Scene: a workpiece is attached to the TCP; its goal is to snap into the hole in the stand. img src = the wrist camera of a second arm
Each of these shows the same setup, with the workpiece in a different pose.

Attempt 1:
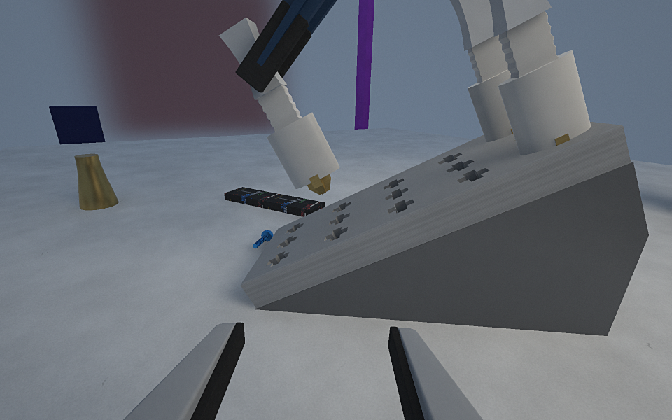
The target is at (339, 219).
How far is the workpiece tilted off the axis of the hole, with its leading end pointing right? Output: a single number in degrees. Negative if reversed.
0
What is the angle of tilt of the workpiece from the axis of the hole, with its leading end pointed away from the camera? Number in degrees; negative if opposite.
0
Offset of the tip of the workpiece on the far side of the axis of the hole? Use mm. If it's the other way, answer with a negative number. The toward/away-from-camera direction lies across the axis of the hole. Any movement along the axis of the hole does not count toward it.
0
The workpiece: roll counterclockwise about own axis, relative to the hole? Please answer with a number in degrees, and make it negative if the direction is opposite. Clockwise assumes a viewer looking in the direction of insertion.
0

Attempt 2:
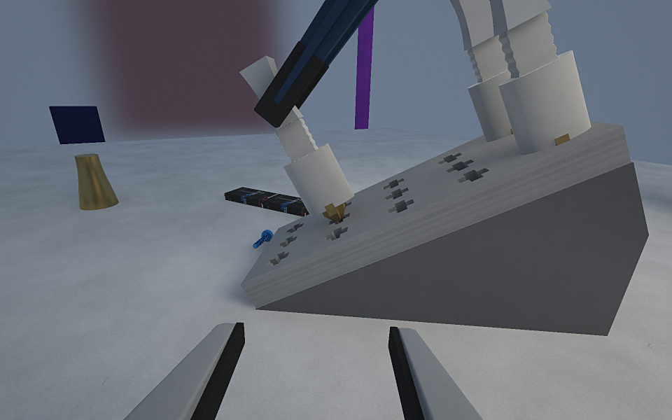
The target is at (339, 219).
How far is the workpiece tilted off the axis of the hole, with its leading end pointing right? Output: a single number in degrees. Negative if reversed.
0
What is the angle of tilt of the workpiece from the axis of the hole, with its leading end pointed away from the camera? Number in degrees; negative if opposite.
0
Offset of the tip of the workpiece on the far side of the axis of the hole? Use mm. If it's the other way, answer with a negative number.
0
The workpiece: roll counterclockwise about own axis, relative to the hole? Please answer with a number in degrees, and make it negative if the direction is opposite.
0

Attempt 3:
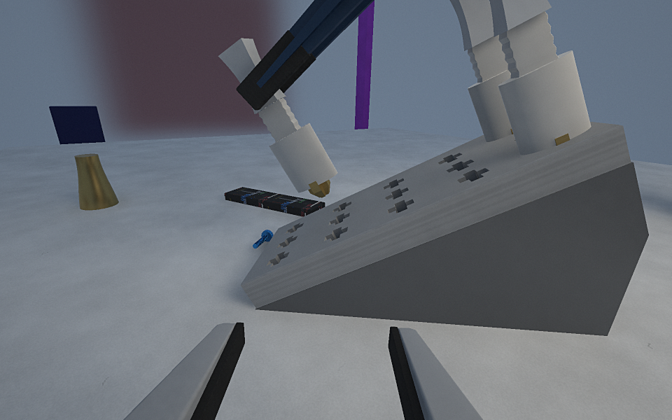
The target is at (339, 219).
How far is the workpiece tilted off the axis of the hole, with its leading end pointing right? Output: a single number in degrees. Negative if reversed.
3
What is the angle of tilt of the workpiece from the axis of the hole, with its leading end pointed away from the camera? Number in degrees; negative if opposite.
3
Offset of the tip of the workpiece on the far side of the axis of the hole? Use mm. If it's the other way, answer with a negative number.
12
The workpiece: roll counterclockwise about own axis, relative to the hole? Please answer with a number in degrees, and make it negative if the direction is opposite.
-9

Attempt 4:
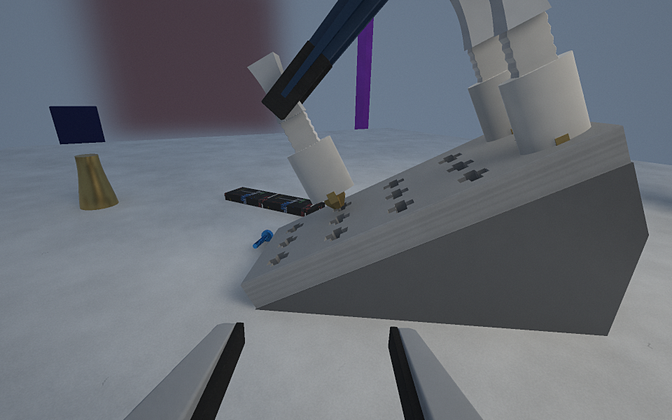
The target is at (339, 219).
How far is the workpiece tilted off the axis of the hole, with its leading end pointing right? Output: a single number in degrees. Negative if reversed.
0
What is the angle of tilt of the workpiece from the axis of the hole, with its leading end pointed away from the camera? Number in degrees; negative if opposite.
0
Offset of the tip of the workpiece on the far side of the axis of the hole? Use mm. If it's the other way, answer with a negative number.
12
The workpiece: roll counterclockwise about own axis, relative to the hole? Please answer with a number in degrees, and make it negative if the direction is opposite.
2

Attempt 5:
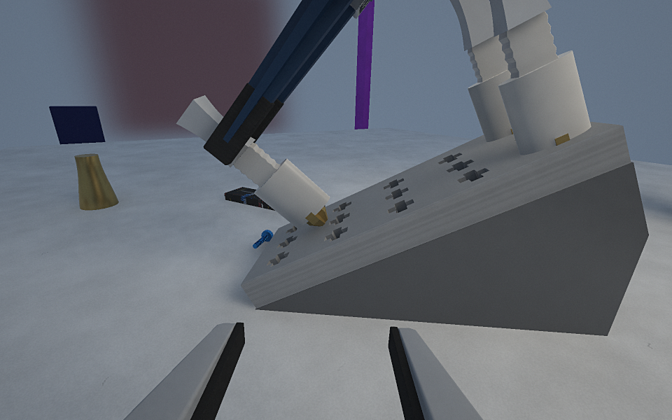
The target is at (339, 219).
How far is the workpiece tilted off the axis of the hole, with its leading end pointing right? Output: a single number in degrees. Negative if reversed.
19
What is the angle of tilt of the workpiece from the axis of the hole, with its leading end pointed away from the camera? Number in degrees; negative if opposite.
4
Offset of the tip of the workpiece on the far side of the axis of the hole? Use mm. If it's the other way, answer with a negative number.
4
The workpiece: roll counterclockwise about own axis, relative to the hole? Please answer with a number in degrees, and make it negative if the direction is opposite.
-2

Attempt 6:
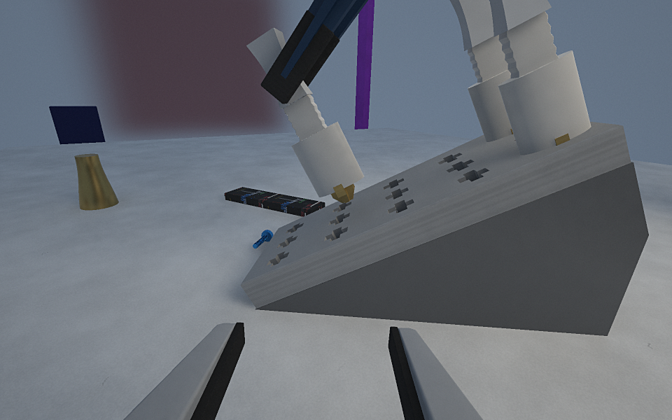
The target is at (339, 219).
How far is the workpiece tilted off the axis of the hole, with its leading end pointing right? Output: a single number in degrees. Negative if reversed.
0
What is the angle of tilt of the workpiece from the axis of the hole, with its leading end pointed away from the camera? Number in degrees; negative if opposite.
0
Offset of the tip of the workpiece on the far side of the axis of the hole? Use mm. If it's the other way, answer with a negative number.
-3
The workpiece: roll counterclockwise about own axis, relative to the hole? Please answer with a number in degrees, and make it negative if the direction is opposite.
-3

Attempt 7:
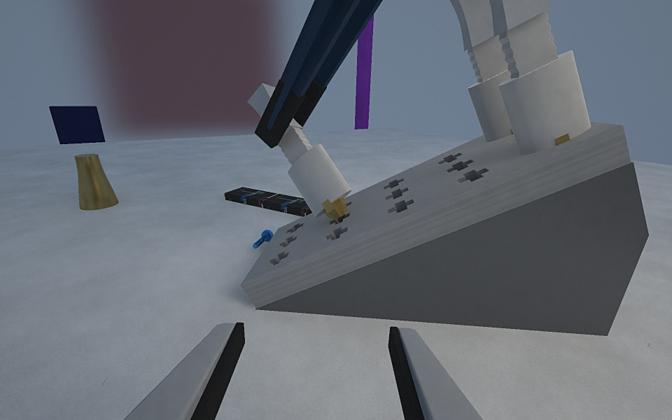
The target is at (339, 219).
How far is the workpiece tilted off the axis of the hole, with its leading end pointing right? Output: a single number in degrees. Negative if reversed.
5
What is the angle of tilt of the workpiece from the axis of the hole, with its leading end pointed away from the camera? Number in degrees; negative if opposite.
-25
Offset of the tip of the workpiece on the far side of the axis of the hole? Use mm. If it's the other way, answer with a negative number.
-4
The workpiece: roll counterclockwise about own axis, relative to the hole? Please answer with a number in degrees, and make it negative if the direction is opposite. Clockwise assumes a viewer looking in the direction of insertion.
-13
